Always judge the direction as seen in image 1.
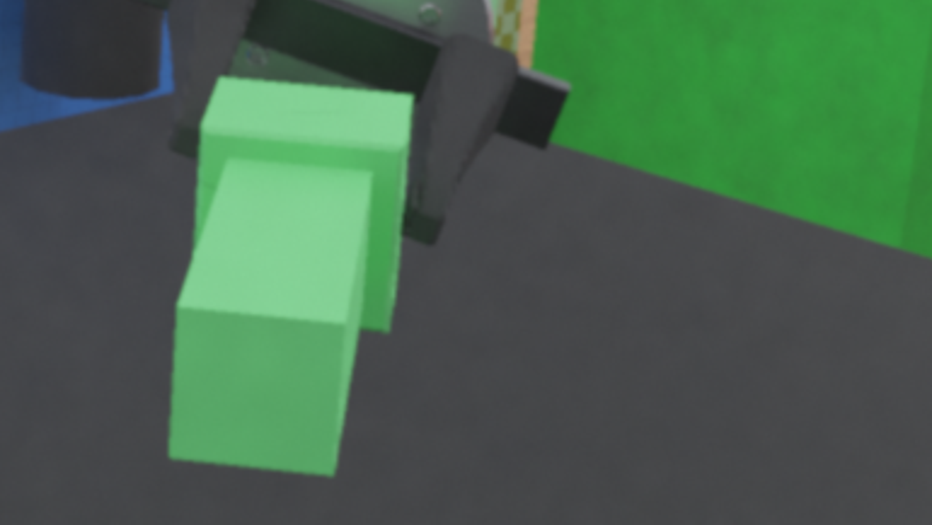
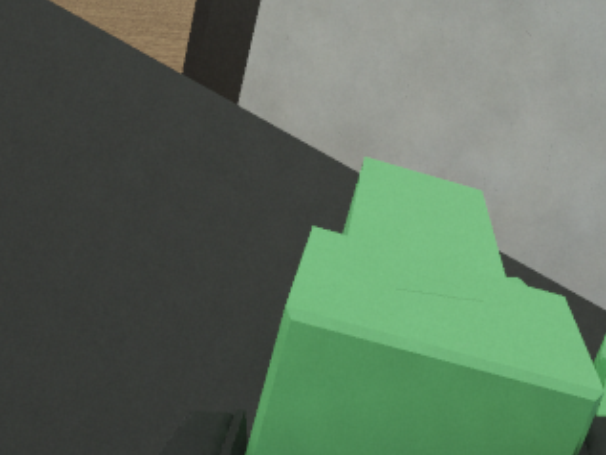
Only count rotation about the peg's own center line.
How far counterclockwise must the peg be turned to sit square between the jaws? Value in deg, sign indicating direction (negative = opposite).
-16
